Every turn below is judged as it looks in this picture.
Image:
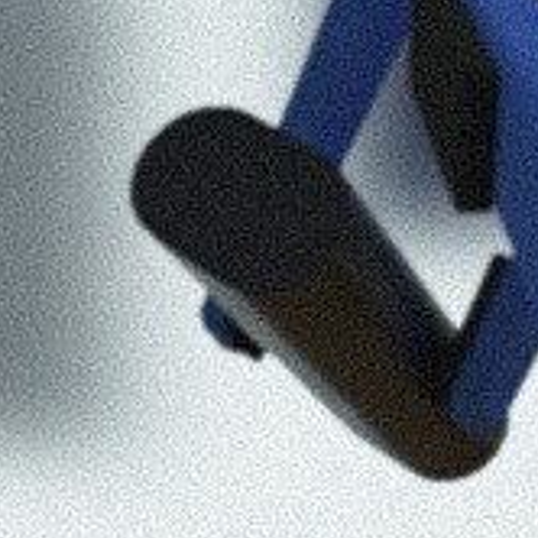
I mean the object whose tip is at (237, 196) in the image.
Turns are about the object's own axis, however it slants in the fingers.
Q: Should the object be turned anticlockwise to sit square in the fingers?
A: yes
